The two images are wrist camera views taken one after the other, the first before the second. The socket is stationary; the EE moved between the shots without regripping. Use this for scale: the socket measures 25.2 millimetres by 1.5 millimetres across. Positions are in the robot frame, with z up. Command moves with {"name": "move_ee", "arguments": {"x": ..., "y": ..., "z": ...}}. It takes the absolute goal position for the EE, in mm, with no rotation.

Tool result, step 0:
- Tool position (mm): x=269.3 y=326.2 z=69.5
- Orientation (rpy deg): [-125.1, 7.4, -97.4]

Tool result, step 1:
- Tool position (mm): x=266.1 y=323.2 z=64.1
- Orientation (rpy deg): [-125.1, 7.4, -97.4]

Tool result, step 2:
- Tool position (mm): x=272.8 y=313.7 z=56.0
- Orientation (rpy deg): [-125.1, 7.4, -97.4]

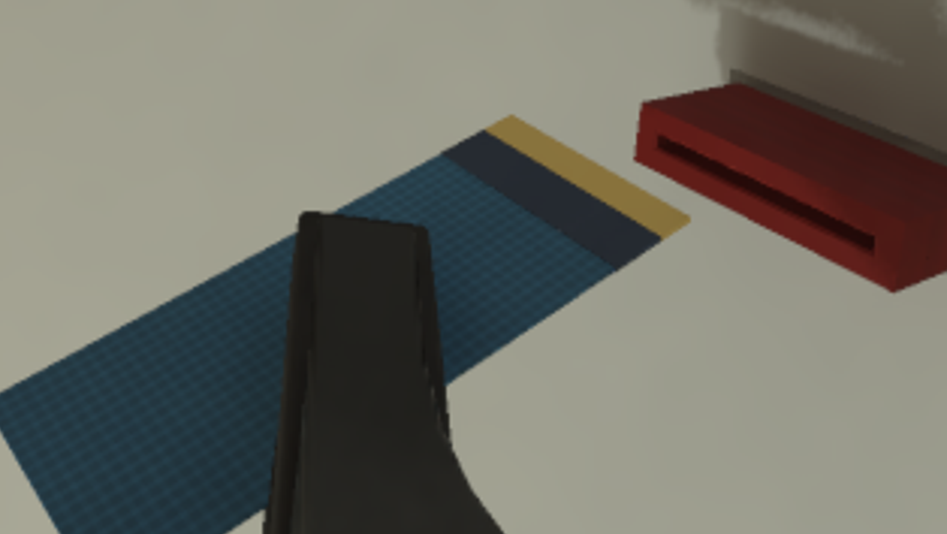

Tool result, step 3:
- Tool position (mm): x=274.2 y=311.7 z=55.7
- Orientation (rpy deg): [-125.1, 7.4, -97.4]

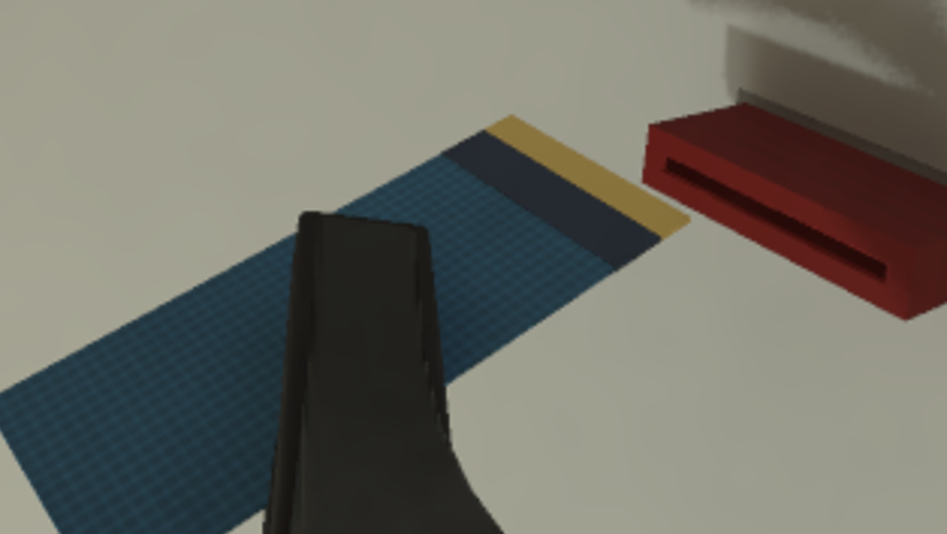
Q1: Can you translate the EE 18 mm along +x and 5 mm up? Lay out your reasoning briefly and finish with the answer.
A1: Now at x=274.2 y=311.7 z=55.7
Move by x=18.0 y=0.0 z=5.0
x: 274.2 + 18.0 = 292.2
y: 311.7 + 0.0 = 311.7
z: 55.7 + 5.0 = 60.7
Final answer: {"name": "move_ee", "arguments": {"x": 292.2, "y": 311.7, "z": 60.7}}

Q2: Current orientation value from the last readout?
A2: [-125.1, 7.4, -97.4]

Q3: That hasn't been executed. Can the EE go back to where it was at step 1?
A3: {"name": "move_ee", "arguments": {"x": 266.1, "y": 323.2, "z": 64.1}}
